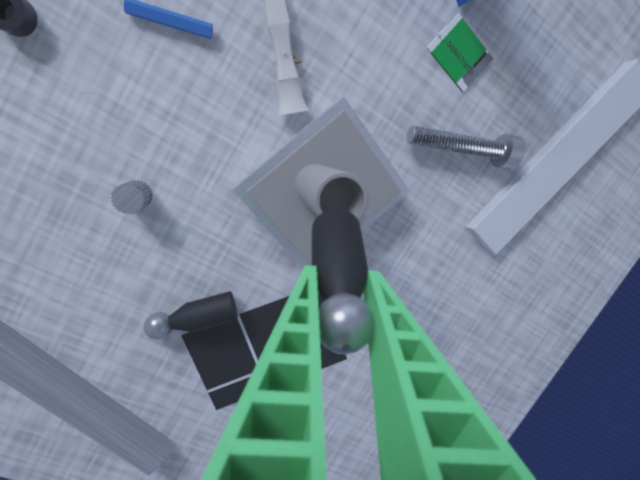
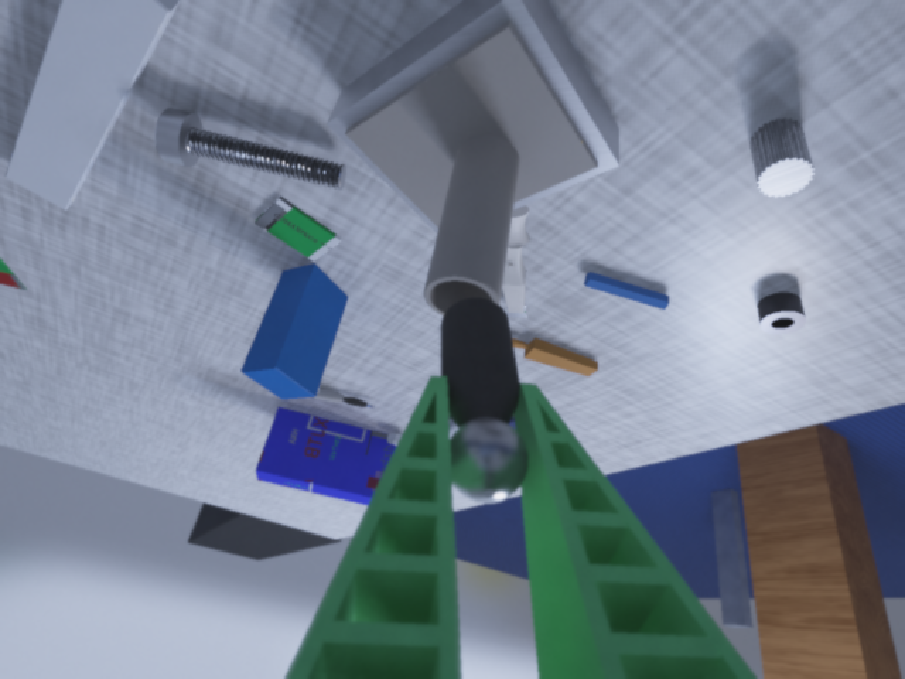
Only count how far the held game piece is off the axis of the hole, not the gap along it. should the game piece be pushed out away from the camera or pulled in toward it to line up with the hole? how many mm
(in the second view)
pushed out away from the camera, 8.1 mm

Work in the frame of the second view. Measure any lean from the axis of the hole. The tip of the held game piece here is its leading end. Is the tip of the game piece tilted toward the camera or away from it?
away

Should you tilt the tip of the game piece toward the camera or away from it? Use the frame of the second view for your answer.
toward

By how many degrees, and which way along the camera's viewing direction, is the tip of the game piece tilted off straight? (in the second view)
23° away from the camera

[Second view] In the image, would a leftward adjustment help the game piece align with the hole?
Yes

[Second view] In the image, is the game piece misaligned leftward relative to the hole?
No

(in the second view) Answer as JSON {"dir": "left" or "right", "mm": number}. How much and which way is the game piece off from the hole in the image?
{"dir": "right", "mm": 4.5}

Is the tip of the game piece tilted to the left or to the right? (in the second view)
The tip is tilted to the left.

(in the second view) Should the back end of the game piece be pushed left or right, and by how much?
Left, 8°
